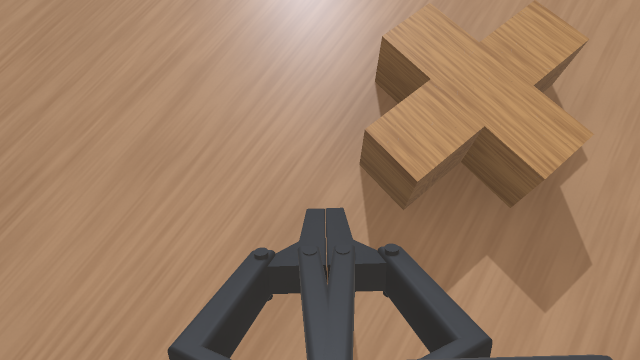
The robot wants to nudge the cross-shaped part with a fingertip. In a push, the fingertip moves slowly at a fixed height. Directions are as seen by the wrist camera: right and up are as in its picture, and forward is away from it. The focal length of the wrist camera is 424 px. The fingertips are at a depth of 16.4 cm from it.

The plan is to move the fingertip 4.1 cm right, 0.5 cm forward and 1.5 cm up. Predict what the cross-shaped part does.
It slides, and turns counterclockwise by about 10° (seen from above).

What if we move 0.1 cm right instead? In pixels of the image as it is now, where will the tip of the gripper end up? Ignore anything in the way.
[327, 220]

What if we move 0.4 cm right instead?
[336, 220]

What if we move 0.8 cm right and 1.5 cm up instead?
[346, 182]

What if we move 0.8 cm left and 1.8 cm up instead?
[304, 172]
